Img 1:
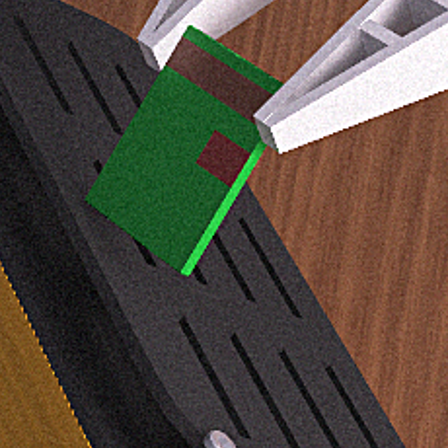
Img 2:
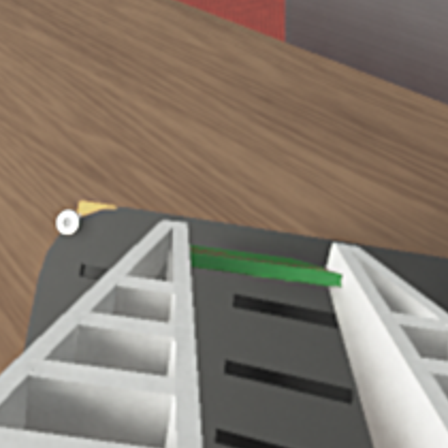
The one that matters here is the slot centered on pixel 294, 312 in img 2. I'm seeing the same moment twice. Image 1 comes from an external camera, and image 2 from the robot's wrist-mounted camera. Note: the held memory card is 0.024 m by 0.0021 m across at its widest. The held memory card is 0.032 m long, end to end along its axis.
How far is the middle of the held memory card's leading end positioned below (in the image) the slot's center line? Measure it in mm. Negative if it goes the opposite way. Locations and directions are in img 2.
-11
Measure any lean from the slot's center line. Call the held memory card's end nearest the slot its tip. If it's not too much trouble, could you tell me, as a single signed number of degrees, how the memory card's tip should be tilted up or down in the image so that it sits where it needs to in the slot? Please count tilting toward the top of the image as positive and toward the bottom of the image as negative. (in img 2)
-5°
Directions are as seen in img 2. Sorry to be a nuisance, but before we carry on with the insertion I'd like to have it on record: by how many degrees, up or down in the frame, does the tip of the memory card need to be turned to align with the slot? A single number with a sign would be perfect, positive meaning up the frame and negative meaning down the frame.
-5°
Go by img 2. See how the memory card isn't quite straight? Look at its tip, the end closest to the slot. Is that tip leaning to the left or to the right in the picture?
Left
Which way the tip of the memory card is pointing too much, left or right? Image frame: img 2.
It points too much to the left.
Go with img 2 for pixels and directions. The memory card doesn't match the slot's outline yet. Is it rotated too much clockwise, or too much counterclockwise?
It's rotated too much counterclockwise.
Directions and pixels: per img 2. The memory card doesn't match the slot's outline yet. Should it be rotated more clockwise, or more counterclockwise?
It should be rotated more clockwise.
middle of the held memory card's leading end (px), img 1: [134, 238]
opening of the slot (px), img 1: [121, 209]
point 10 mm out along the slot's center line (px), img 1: [163, 167]
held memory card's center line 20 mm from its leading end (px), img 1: [202, 125]
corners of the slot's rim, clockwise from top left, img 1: [87, 154], [98, 158], [157, 267], [146, 263]
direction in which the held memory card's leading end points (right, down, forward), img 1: [-0.51, 0.86, 0.05]
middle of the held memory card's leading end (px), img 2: [232, 255]
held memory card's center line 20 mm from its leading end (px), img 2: [250, 263]
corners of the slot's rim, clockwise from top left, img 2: [234, 293], [360, 318], [359, 333], [232, 307]
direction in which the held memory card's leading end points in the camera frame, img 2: [-0.02, 0.17, 0.99]
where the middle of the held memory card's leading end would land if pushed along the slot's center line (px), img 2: [236, 256]
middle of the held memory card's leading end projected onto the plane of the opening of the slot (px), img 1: [117, 255]
